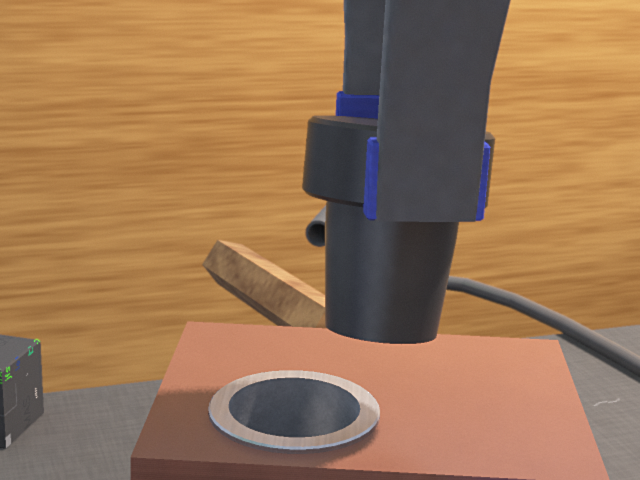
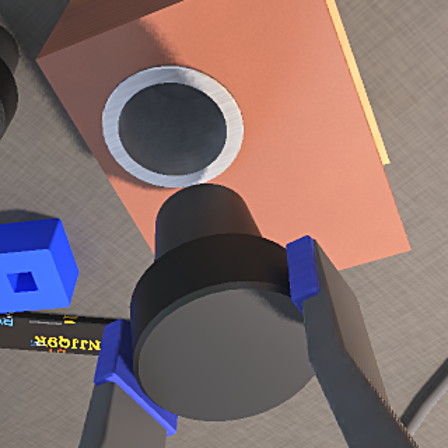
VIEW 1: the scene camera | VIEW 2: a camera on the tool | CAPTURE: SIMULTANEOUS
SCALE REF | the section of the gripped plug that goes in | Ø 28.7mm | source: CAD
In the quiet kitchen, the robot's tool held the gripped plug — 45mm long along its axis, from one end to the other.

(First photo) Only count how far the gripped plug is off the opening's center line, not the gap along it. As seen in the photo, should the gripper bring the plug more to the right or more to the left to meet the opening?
It should bring it more to the left.

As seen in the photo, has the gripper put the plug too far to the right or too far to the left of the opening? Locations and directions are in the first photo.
It has put it too far to the right.

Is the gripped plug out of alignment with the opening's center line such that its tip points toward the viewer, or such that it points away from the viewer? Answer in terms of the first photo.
Toward

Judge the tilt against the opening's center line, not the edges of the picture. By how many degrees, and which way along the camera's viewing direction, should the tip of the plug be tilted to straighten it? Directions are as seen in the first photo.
10° away from the camera

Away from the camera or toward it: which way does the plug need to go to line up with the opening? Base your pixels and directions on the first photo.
toward

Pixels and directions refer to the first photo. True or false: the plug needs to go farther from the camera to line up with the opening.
False

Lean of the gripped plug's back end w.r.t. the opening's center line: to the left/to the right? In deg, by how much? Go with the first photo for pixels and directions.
Right, 3 degrees

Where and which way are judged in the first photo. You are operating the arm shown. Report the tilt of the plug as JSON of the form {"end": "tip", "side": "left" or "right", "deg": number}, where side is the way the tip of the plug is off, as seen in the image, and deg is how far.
{"end": "tip", "side": "left", "deg": 3}
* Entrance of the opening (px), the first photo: (294, 405)
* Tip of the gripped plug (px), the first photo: (380, 329)
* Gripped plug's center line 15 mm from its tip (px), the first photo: (387, 262)
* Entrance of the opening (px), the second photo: (172, 131)
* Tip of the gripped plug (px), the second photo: (202, 222)
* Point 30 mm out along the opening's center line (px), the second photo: (162, 198)
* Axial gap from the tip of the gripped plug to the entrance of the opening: 18.7 mm
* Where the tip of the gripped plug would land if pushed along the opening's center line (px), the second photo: (205, 180)
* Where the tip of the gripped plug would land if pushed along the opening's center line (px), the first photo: (376, 406)

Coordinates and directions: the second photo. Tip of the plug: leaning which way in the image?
Left

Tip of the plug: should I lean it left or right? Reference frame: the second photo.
Right.
